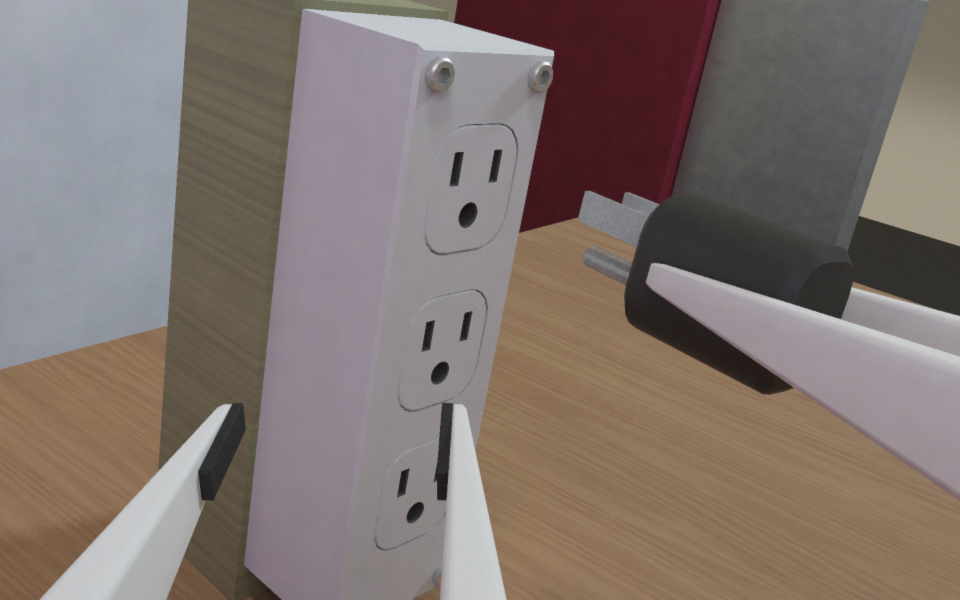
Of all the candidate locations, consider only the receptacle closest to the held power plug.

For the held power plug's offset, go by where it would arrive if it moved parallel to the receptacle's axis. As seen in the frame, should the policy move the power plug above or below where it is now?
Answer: Below
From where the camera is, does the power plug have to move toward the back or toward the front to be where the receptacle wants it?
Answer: front
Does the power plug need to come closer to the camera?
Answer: Yes.
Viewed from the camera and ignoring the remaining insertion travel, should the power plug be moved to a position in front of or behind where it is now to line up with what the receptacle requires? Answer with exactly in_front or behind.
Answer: in_front
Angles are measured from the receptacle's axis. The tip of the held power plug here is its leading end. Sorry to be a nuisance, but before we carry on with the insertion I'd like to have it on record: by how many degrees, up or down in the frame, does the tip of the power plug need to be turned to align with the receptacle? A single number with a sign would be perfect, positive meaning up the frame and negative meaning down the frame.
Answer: -2°
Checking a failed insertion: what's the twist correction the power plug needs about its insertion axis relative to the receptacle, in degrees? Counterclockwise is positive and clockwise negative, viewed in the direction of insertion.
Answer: 4°
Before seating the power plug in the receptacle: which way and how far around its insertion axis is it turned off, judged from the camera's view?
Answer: clockwise 4°
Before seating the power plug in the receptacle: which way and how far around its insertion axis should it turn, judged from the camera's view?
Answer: counterclockwise 4°
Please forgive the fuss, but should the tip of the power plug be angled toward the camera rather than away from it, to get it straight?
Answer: Yes
